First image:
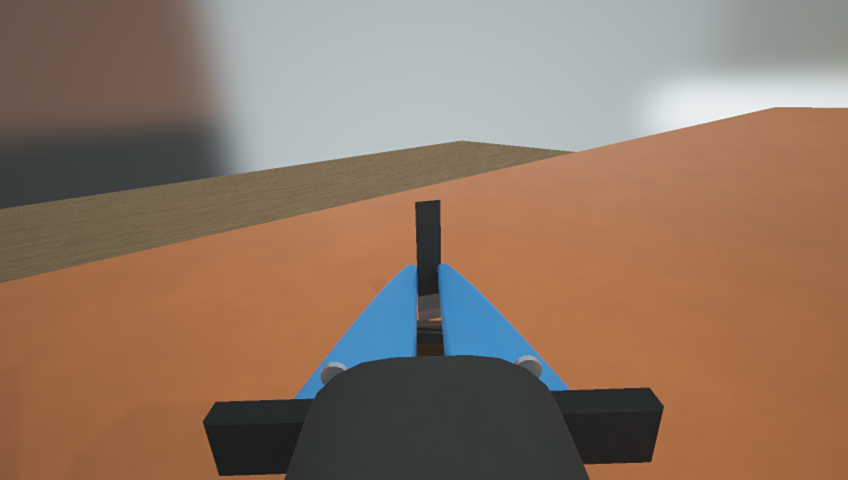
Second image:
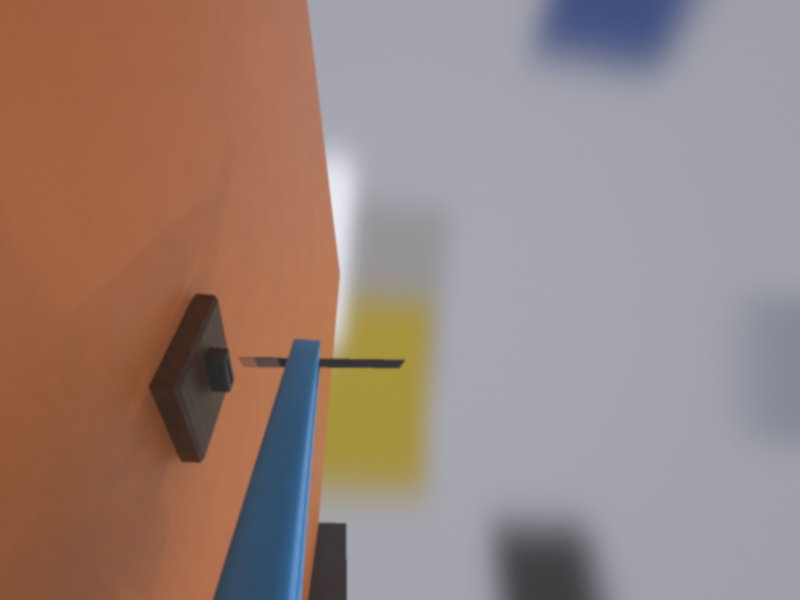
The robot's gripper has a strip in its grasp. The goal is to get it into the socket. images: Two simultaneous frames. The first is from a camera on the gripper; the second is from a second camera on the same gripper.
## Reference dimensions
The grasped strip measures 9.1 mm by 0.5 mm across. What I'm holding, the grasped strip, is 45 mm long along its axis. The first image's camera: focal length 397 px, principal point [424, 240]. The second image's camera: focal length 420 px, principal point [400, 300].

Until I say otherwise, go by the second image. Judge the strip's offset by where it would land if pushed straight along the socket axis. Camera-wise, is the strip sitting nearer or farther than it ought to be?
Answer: farther
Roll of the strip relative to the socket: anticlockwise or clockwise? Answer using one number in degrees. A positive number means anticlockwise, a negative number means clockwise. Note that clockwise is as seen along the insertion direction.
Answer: 24
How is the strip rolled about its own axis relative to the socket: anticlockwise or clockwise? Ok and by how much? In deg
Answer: 24° anticlockwise
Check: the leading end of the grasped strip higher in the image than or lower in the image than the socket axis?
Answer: Higher
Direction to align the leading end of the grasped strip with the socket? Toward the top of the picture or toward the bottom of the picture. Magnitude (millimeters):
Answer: 2.5 mm down
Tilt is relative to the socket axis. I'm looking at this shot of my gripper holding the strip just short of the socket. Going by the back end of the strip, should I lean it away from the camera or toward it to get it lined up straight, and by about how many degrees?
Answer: Toward the camera, 3°
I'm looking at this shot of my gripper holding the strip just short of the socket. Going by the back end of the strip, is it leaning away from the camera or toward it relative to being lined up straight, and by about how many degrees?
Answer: Away from the camera, 3°
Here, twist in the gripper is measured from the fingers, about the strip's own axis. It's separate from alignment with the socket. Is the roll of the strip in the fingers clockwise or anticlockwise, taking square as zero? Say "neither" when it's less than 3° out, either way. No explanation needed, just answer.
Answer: Anticlockwise
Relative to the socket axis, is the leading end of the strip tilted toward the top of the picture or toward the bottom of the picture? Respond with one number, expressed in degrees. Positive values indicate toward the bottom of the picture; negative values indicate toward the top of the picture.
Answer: 3
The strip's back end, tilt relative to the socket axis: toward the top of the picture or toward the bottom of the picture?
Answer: Up
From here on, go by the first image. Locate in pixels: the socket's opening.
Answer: [430, 328]
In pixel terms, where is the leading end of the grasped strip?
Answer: [430, 319]
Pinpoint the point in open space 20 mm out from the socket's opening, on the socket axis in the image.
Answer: [428, 280]
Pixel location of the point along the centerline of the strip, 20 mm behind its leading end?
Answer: [429, 269]
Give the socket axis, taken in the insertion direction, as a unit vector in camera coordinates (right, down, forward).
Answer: [0.04, 0.93, 0.36]
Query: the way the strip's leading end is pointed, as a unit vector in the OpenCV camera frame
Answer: [0.02, 0.96, 0.29]
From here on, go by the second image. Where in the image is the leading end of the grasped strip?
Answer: [241, 362]
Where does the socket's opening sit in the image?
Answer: [229, 370]
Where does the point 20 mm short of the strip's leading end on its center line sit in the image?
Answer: [315, 363]
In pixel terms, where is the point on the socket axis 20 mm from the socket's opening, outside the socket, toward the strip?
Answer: [305, 375]
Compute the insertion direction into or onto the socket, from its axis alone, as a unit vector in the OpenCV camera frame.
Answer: [-0.99, -0.09, -0.12]
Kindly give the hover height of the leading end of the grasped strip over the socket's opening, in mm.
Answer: 2.2
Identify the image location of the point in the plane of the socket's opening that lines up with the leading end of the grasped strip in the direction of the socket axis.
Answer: [232, 361]
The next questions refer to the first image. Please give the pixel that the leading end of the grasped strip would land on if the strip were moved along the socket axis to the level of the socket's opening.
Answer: [430, 324]
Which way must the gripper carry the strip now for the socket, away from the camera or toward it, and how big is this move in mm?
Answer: Toward the camera, 3.1 mm.
